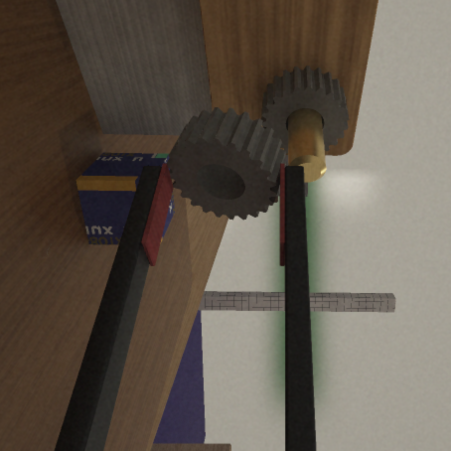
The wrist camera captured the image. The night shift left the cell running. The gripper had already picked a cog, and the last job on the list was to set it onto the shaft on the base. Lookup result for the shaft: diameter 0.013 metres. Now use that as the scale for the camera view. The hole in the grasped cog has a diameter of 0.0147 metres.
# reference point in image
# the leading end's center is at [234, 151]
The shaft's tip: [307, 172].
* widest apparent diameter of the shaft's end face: 27 px
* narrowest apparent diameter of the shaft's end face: 19 px
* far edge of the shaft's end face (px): [306, 182]
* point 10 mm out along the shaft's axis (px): [308, 194]
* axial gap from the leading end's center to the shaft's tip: 0.4 cm
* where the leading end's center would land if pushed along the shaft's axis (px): [235, 143]

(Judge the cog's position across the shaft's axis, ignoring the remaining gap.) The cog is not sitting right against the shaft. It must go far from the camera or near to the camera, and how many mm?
Far from the camera, by 12 mm.

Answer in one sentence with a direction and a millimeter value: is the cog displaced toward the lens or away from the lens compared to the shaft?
It is displaced 12 mm toward the lens.

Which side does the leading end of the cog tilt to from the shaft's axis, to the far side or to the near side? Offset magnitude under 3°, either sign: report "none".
none

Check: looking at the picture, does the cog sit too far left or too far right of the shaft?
Too far left
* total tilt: 12°
